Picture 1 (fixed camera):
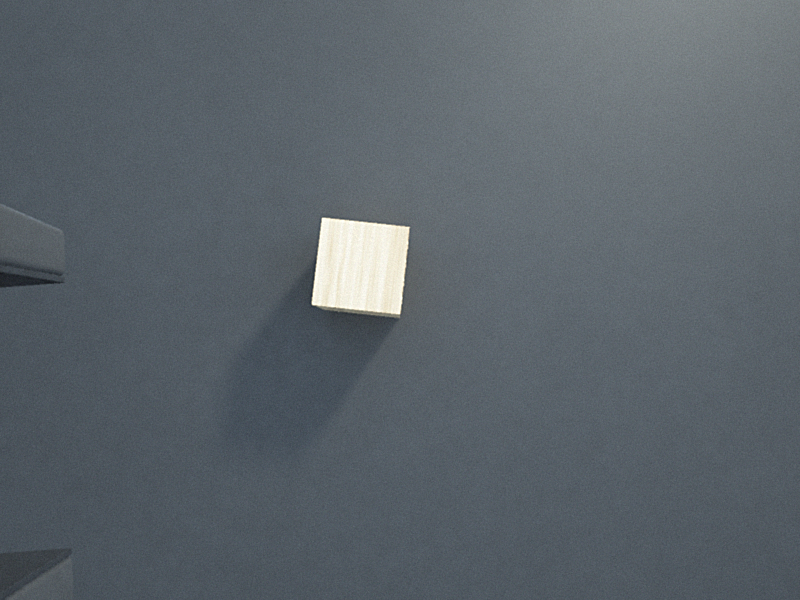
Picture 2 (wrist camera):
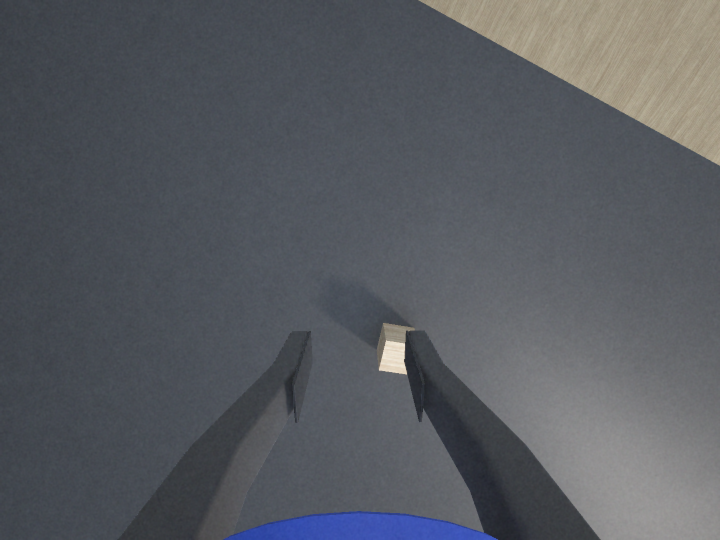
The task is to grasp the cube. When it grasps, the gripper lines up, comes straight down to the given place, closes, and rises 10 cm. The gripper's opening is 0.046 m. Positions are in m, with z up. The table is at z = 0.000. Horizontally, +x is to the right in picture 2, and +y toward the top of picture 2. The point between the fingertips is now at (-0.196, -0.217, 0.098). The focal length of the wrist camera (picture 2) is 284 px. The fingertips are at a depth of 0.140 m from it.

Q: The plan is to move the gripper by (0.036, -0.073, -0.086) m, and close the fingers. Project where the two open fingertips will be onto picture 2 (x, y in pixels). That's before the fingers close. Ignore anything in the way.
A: (373, 362) and (426, 362)

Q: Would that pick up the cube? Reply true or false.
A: true

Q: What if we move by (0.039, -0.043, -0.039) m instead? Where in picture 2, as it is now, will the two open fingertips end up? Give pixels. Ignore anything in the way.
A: (382, 368) and (450, 368)

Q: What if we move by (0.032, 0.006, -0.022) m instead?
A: (374, 314) and (455, 313)

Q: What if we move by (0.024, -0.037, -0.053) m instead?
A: (359, 348) and (424, 348)

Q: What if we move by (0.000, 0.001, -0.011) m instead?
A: (314, 333) and (401, 333)

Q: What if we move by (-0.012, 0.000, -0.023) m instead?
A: (297, 323) and (377, 323)

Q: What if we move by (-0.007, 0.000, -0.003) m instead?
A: (298, 343) and (389, 343)

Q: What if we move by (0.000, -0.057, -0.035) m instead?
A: (324, 390) and (392, 389)

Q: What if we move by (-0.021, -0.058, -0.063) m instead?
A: (301, 363) and (361, 363)
